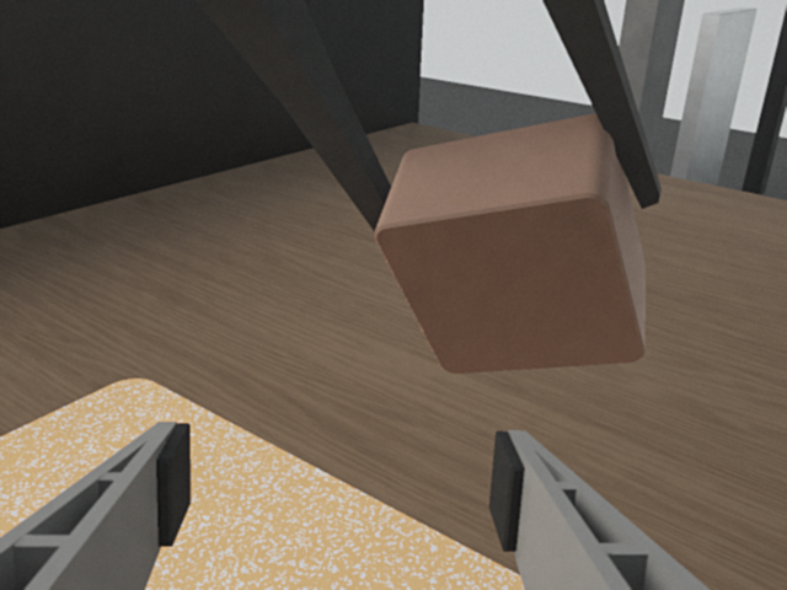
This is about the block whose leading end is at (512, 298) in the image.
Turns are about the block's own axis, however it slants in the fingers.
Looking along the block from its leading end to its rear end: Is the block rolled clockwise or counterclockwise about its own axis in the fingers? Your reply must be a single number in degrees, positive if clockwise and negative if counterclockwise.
15
